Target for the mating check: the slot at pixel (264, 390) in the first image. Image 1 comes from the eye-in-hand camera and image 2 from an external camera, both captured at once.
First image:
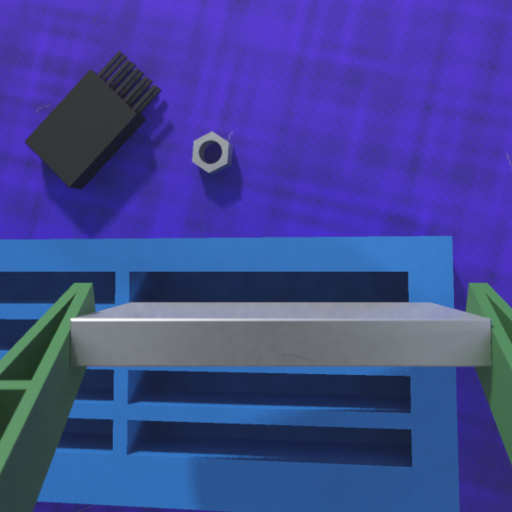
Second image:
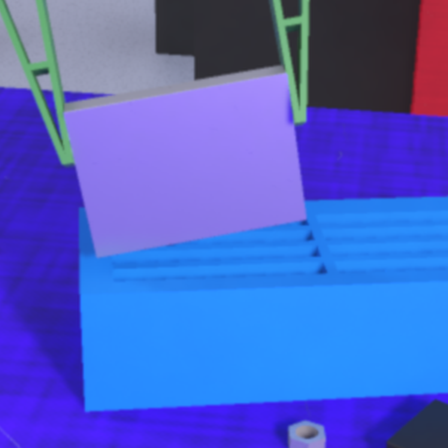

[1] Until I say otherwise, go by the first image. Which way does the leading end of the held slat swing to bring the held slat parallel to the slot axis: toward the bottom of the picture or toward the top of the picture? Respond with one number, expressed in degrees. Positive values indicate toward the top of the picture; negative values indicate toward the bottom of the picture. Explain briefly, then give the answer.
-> Leading end at (280, 319)
30 mm back along its center line: (280, 333)
If it were straight, that would be at (249, 335)
The difference has a component of 2.1 px toward the top of the picture
At about 6.33 px/mm, that's 2.1 / 6.33 = 0.3 mm
Its tail end leans asin(0.3 / 30) = 1° that way, so its leading end points toward the bottom of the picture
So: 1
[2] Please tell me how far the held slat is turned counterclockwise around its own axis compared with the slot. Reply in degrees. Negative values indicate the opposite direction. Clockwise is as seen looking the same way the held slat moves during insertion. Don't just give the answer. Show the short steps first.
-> Across its leading end, its midline runs from (130, 319) to (430, 319)
Matched to the slot, that would run from (130, 319) to (430, 318)
So it's rolled about 0°
So: 0
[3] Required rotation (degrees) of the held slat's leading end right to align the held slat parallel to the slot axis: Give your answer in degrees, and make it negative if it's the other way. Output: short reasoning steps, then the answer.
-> Leading end at (280, 319)
30 mm back along its center line: (280, 333)
If it were straight, that would be at (249, 335)
The difference has a component of 30.7 px right
At about 6.13 px/mm, that's 30.7 / 6.13 = 5.0 mm
Its tail end leans asin(5.0 / 30) = 10° that way, so its leading end points left
So: 10
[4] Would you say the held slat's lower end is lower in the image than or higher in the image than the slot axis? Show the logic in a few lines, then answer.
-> Leading end at (280, 319), slot at (264, 390)
Gap along the axis ≈ 9.4 mm
Pushed straight in, it lands at (287, 315)
Its miss has a component of 76.1 px toward the top of the picture
Scale that way ≈ 4.82 px/mm
Offset = 76.1 / 4.82 = 15.8 mm
So: Higher
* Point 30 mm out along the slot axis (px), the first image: (232, 422)
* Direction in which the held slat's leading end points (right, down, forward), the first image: [0.00, 0.11, 0.99]
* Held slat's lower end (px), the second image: (201, 233)
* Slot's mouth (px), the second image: (212, 238)
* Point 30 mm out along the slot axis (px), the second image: (214, 144)
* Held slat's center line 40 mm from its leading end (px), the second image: (177, 102)
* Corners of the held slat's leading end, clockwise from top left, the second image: (96, 247), (302, 209), (306, 219), (97, 258)
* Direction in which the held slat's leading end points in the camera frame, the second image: [0.13, 0.86, 0.49]
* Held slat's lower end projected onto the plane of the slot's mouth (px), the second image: (201, 263)
